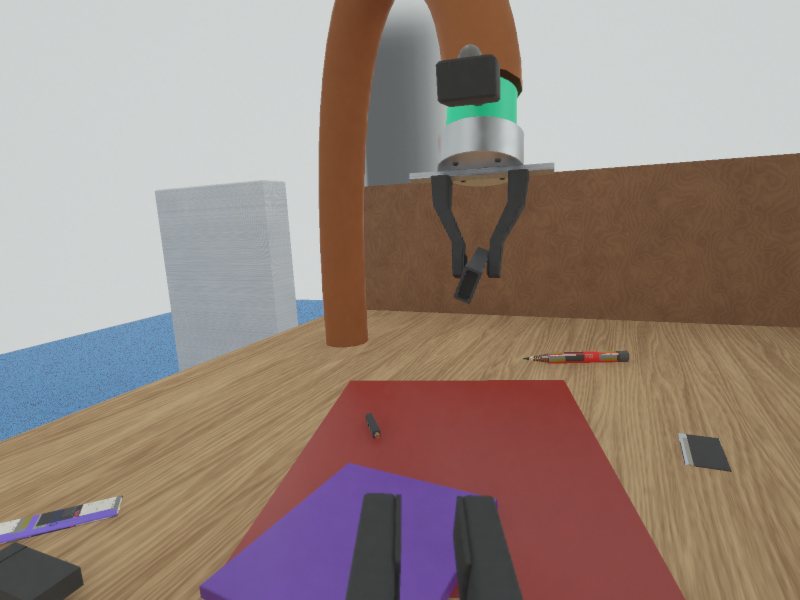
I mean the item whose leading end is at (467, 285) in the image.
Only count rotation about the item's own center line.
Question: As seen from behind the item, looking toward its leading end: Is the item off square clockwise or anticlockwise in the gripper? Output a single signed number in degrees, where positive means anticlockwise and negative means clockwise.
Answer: +24
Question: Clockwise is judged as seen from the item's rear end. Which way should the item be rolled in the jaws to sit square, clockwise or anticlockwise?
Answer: Clockwise
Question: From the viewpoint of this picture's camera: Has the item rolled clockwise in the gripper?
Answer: Yes
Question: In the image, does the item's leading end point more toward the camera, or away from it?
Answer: Toward
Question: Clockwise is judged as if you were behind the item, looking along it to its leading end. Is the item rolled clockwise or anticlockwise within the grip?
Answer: Anticlockwise
